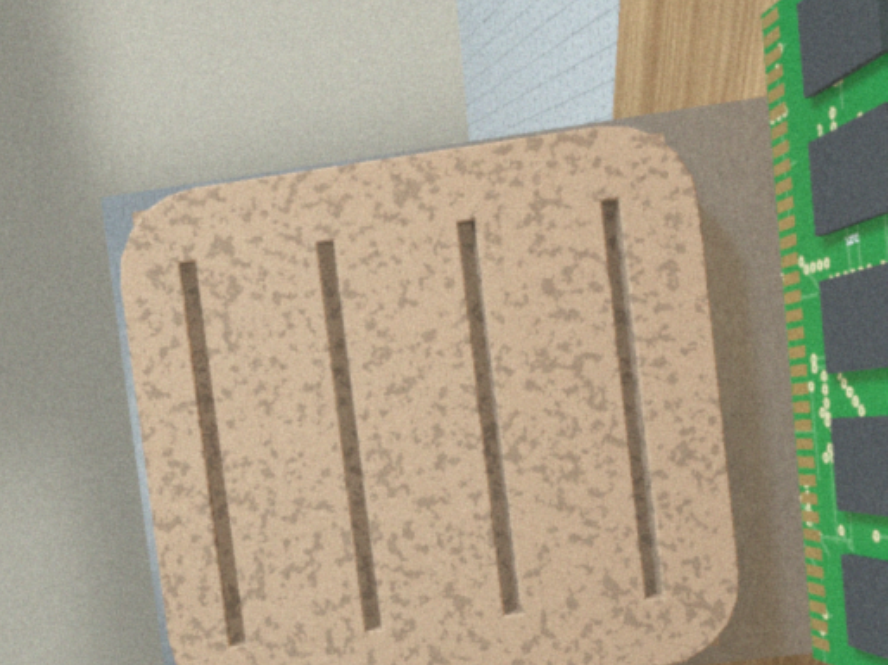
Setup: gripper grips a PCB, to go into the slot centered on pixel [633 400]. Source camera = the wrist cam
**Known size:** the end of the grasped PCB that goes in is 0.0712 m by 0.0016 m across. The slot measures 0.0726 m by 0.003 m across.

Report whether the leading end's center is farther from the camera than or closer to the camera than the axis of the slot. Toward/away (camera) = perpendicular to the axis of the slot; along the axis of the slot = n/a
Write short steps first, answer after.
Leading end at (793, 338), slot at (633, 400)
Gap along the axis ≈ 80.8 mm
Pushed straight in, it lands at (594, 366)
Its miss has a component of 36.6 px closer to the camera
Scale that way ≈ 5.68 px/mm
Offset = 36.6 / 5.68 = 6.4 mm
Answer: closer

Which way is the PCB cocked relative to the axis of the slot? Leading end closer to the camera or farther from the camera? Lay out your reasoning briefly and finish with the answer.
If it were straight, the PCB would be seen about 23° from end-on
It's seen about 25° from end-on
Its rear end leans 25 - 23 = 2° farther from the camera, so its leading end points closer to the camera
Answer: closer

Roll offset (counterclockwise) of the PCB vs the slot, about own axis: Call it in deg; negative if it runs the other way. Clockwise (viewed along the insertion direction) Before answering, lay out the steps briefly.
Across its leading end, its midline runs from (768, 27) to (818, 644)
Matched to the slot, that would run from (758, 29) to (828, 643)
So it's rolled about 2° clockwise
Answer: -2

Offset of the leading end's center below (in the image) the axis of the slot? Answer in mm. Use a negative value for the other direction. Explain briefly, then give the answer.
Leading end at (793, 338), slot at (633, 400)
Gap along the axis ≈ 80.8 mm
Pushed straight in, it lands at (594, 366)
Its miss has a component of 37.1 px up in the image
Scale that way ≈ 5.53 px/mm
Offset = 37.1 / 5.53 = 6.7 mm
Answer: -6.7
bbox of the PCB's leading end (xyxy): [761, 27, 825, 645]
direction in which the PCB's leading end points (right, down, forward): [0.05, -0.04, 1.00]
